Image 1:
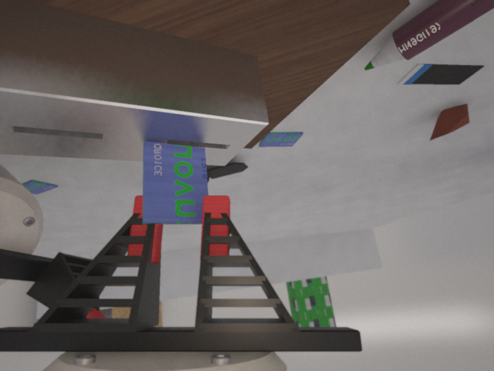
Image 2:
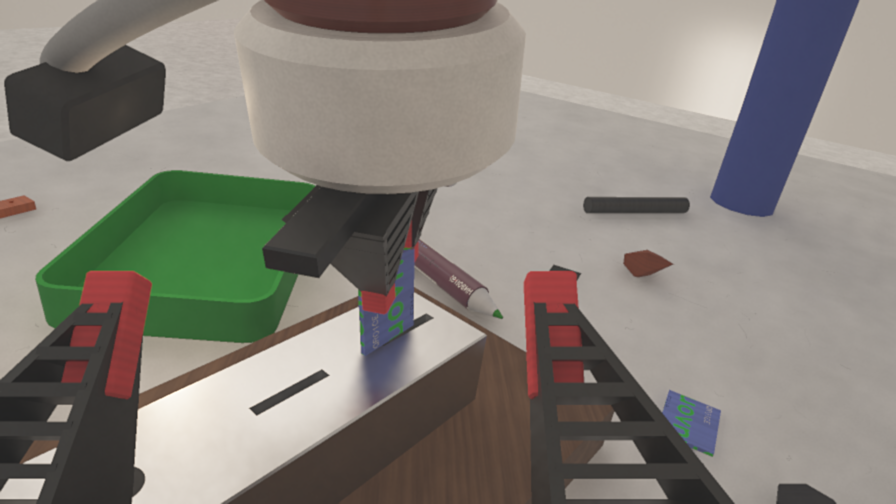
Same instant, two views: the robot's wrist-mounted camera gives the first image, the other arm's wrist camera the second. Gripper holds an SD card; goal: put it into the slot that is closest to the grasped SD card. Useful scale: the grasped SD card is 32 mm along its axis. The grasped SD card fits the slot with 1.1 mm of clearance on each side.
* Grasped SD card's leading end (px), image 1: (175, 145)
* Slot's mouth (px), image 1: (199, 144)
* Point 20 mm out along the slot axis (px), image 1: (204, 191)
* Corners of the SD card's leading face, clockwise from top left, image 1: (143, 140), (205, 147), (203, 149), (143, 143)
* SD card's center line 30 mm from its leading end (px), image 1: (177, 218)
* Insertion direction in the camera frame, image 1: [-0.13, -0.95, 0.29]
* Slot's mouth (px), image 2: (406, 328)
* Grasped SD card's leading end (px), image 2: (388, 339)
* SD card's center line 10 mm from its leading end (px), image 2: (387, 315)
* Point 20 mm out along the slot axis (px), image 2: (410, 281)
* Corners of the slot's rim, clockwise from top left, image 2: (375, 340), (426, 313), (434, 318), (383, 346)
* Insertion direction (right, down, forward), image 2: [-0.12, 0.88, 0.47]
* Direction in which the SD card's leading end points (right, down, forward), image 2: [-0.04, 0.88, 0.47]
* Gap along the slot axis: 1 mm
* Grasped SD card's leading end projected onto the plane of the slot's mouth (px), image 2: (388, 340)
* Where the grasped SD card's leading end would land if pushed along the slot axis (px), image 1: (175, 143)
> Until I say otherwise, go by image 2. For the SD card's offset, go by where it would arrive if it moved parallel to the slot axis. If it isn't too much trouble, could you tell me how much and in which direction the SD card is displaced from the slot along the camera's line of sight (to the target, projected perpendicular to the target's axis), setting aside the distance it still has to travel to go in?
8 mm toward the camera
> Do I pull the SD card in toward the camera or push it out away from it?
Push it out away from the camera, 8 mm.
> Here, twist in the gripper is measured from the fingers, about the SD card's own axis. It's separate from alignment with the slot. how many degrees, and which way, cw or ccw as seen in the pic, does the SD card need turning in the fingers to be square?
24° ccw
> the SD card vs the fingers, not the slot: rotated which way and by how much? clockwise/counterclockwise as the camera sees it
clockwise, 24°
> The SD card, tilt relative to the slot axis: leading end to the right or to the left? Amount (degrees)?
Right, 4°
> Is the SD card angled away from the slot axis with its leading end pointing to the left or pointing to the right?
Right
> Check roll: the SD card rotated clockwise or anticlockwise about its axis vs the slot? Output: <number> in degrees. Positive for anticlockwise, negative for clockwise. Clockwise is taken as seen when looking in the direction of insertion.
2
